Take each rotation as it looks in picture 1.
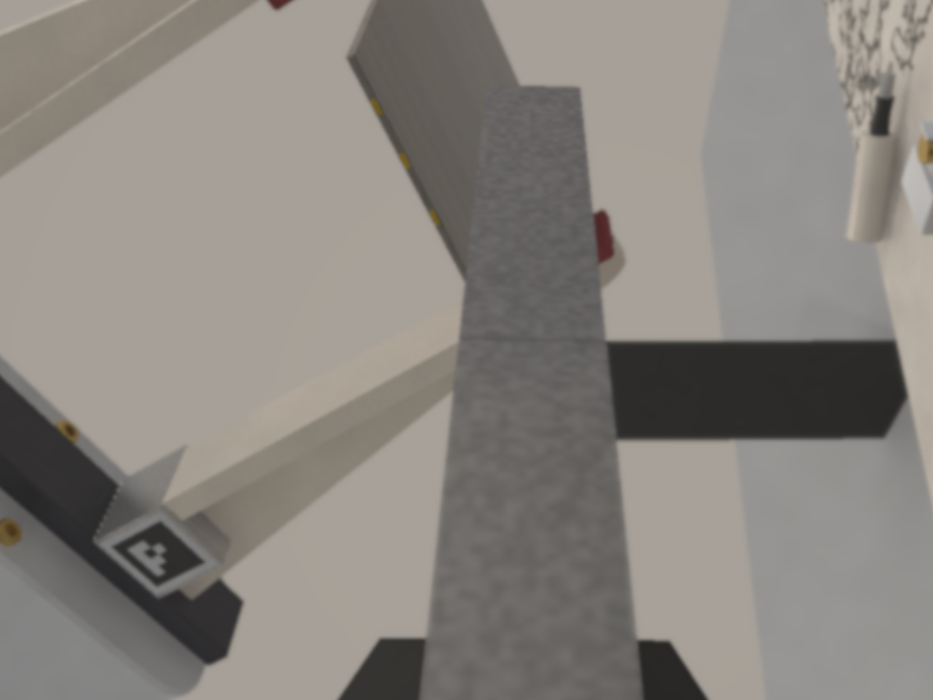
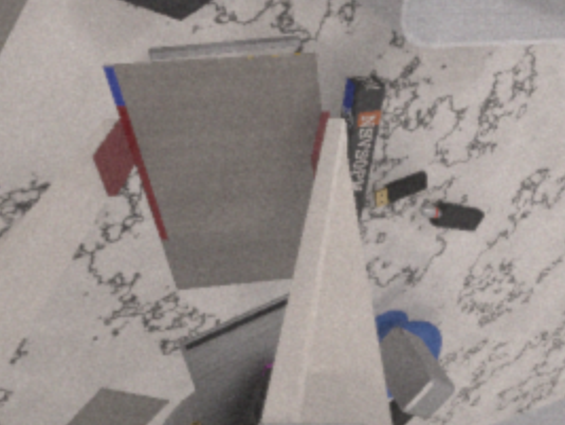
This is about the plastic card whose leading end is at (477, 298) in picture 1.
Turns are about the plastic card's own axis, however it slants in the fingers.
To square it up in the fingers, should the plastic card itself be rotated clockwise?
No
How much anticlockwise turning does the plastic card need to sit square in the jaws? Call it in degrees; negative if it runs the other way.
8
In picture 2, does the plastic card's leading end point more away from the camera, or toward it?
Away
